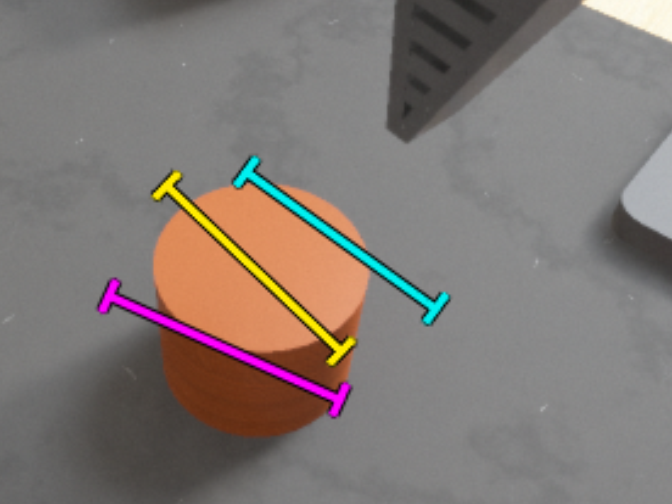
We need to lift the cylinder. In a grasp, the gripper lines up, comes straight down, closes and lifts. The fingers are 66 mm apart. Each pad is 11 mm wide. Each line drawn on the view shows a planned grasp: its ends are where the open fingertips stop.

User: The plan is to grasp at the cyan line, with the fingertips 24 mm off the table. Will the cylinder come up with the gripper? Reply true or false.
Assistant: false
